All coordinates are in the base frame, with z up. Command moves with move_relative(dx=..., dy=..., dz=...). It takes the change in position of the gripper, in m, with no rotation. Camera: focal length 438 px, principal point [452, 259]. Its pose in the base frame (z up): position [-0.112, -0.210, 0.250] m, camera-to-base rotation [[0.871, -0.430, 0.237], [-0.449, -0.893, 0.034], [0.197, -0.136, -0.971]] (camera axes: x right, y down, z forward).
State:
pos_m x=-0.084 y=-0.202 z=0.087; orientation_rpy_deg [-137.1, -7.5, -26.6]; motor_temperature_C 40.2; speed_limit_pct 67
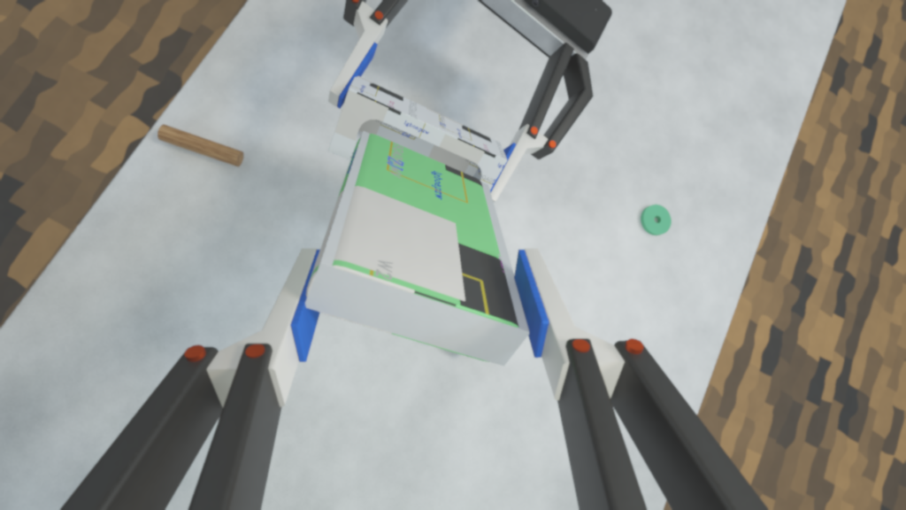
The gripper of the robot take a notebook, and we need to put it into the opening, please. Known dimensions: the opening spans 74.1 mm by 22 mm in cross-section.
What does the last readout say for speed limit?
67%

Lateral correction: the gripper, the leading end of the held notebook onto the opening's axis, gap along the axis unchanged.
move_relative(dx=0.000, dy=0.000, dz=0.000)
